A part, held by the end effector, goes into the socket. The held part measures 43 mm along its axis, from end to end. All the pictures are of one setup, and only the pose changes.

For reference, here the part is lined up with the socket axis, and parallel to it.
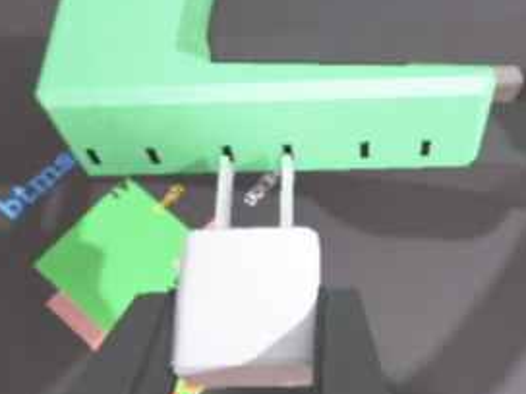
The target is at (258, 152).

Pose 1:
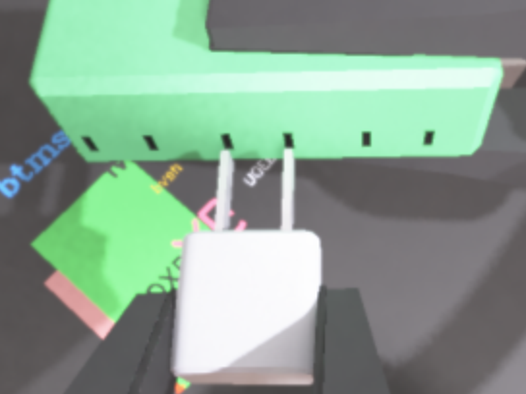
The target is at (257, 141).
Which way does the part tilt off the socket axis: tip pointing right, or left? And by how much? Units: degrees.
0 degrees

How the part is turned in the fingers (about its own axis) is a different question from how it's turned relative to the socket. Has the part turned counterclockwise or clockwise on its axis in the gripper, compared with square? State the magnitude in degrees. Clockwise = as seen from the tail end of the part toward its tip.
1 degree clockwise

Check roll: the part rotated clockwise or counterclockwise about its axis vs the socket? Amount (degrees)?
0 degrees

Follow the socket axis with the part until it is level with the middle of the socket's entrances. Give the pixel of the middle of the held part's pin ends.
(259, 141)

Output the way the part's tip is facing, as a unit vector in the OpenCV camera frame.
[0.01, -0.89, 0.46]

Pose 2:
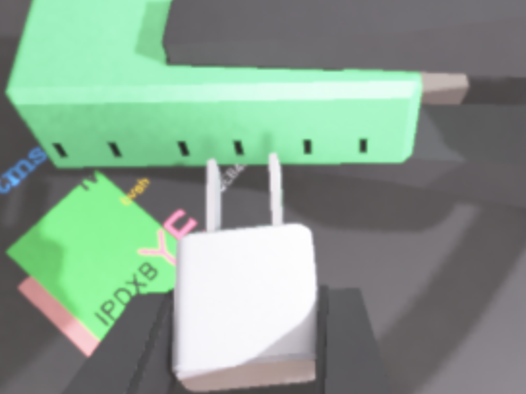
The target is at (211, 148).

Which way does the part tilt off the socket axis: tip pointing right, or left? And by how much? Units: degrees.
4 degrees left

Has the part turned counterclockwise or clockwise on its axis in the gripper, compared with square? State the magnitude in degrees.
0 degrees

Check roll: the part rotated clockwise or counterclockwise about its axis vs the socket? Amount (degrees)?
1 degree counterclockwise

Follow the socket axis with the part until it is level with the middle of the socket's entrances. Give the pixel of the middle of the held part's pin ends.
(246, 119)

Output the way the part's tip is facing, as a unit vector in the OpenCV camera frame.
[-0.08, -0.83, 0.56]

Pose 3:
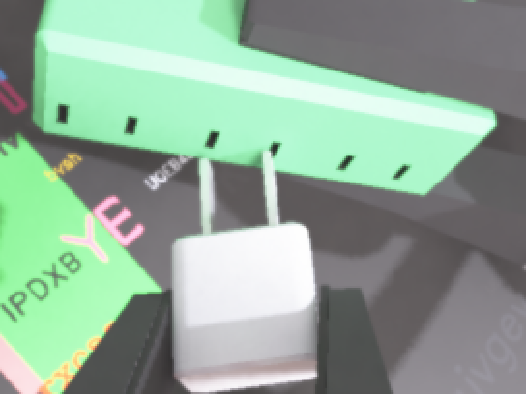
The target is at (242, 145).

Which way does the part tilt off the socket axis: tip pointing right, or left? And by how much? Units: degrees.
7 degrees left

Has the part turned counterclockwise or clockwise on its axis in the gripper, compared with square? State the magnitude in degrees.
0 degrees

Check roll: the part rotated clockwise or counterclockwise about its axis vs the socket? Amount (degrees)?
22 degrees counterclockwise

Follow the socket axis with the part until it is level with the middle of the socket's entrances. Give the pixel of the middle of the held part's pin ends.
(237, 156)

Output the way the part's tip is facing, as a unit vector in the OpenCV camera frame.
[-0.12, -0.85, 0.52]

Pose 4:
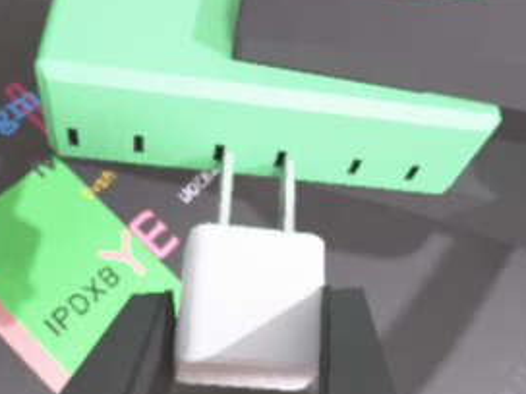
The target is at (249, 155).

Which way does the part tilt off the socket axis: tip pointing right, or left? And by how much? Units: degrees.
0 degrees

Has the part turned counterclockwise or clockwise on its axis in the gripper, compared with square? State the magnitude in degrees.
18 degrees clockwise

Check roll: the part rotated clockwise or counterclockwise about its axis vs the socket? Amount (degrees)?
3 degrees clockwise

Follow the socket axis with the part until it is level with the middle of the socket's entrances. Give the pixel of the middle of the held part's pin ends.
(257, 161)

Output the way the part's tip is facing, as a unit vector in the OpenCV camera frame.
[0.00, -0.83, 0.55]

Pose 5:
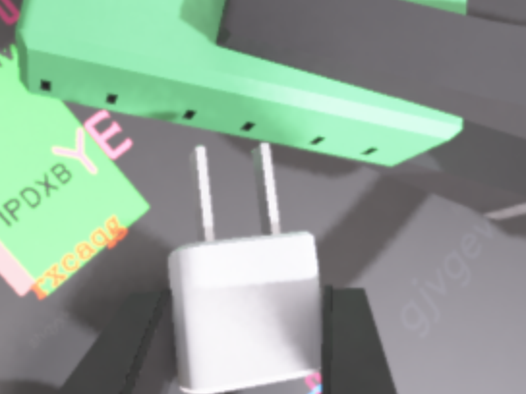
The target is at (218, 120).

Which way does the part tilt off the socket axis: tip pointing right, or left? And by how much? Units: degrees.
14 degrees left

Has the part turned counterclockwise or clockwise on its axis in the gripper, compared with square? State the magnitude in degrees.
24 degrees clockwise

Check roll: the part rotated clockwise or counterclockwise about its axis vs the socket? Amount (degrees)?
1 degree clockwise

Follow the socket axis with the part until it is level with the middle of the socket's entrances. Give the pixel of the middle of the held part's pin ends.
(234, 107)

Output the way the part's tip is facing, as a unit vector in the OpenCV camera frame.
[-0.14, -0.96, 0.26]

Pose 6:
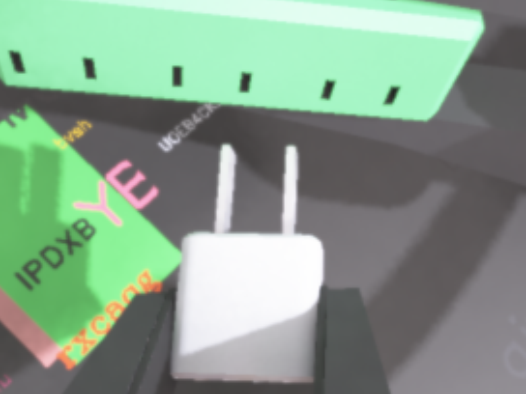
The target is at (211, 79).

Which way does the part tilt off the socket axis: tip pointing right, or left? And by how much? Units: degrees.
1 degree right

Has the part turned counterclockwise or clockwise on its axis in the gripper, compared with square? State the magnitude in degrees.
0 degrees

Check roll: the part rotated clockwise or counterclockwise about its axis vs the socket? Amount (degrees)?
13 degrees counterclockwise

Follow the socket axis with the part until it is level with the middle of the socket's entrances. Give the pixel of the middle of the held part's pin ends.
(261, 117)

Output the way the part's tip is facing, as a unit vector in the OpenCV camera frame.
[0.03, -0.93, 0.36]

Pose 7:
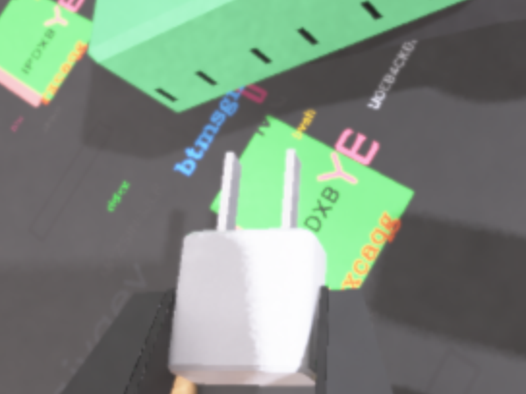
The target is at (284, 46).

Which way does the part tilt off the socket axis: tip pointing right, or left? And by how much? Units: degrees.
4 degrees right

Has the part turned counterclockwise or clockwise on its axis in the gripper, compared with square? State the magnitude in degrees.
9 degrees counterclockwise

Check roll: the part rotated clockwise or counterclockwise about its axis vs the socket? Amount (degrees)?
21 degrees clockwise

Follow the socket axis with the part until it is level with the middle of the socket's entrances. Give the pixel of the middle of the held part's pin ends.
(265, 49)

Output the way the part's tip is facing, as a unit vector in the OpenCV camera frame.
[0.04, -0.88, 0.48]
